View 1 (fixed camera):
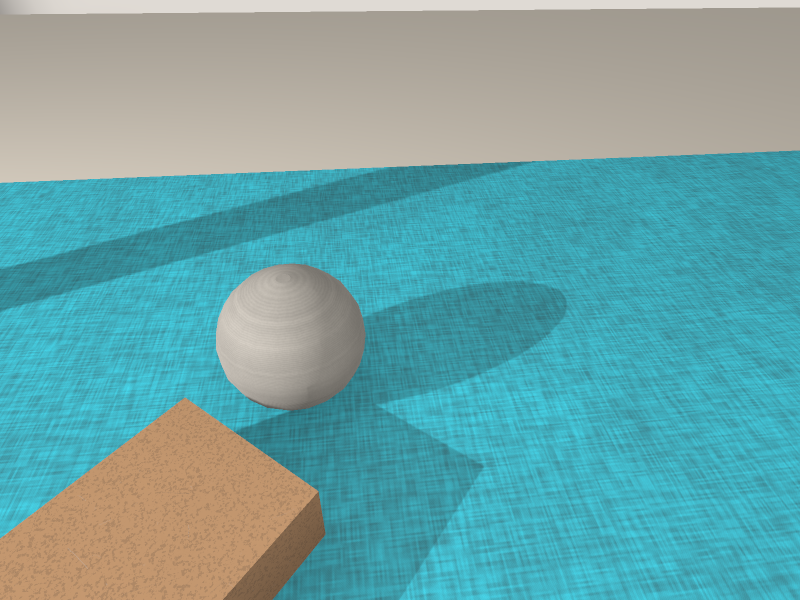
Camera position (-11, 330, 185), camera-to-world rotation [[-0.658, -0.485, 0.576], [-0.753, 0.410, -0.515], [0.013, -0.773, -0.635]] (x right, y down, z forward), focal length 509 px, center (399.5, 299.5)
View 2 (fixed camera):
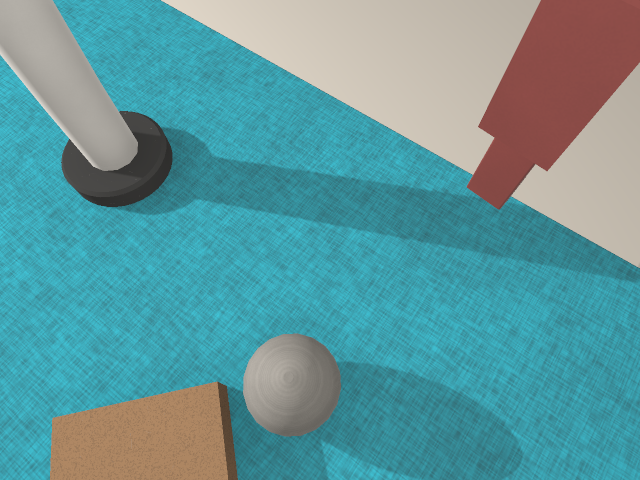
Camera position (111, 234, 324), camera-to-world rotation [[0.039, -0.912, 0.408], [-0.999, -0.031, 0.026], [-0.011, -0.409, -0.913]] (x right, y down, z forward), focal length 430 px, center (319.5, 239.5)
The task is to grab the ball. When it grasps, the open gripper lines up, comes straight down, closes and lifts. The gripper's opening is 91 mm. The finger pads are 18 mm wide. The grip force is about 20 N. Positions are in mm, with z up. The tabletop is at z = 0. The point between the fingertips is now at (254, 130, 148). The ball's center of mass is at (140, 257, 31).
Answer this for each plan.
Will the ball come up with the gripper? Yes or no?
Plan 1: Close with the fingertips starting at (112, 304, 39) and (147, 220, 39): Yes
